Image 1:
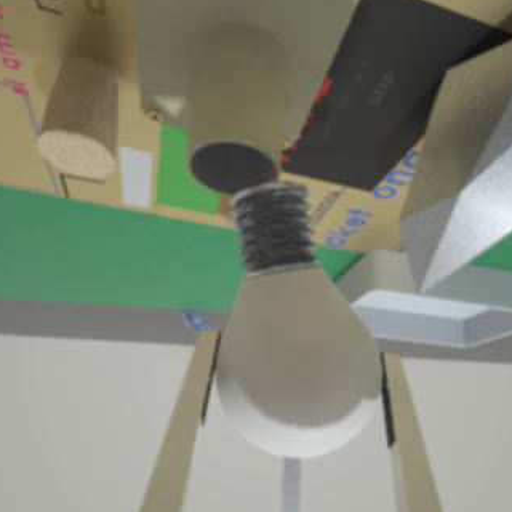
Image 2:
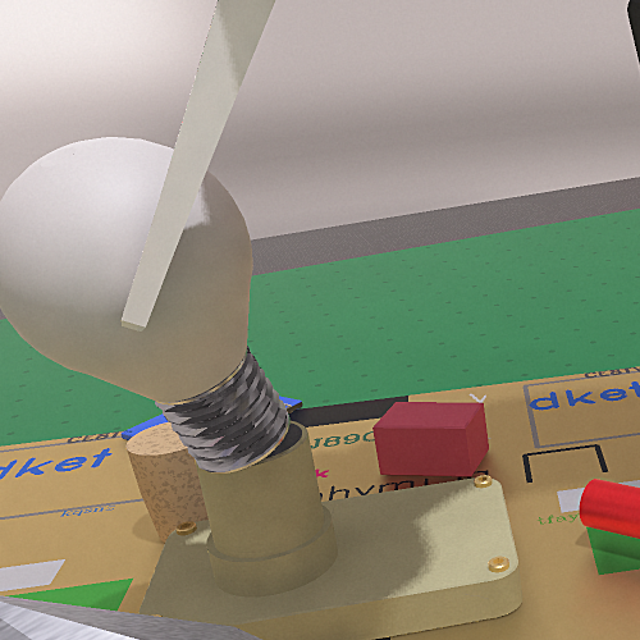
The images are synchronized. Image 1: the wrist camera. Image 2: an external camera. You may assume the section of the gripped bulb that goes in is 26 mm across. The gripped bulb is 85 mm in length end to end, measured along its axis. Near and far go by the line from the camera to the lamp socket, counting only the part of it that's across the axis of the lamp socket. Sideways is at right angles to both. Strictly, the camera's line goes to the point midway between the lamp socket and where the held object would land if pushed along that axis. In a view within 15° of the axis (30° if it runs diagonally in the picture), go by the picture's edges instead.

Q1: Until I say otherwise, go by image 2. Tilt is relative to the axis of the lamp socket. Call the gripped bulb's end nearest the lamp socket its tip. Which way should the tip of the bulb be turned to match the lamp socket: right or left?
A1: Left
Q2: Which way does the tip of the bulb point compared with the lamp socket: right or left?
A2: Right
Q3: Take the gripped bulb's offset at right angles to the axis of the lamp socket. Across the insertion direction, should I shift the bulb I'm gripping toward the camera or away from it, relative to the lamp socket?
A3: I should shift it away from the camera.
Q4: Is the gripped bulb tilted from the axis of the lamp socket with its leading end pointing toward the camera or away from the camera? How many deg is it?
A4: away, 14°
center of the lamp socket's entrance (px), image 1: (233, 171)
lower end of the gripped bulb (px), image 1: (269, 193)
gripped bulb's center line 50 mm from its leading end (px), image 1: (293, 349)
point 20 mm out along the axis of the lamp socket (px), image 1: (228, 229)
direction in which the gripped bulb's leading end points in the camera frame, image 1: [-0.16, -0.98, -0.09]
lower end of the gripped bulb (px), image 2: (245, 439)
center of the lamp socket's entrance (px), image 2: (251, 441)
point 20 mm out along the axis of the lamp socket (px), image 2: (236, 373)
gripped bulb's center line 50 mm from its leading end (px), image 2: (144, 287)
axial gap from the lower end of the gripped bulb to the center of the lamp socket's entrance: 5.9 mm
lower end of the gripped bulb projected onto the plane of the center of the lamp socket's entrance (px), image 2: (249, 459)
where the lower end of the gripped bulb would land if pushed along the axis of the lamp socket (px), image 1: (270, 176)
